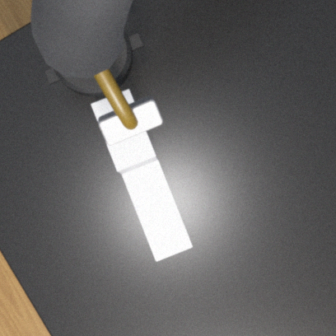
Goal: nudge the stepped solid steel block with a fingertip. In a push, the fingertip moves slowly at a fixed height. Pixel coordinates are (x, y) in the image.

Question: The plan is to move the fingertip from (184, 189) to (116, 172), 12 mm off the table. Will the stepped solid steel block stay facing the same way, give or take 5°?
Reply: No.

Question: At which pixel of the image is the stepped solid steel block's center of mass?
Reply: (133, 151)
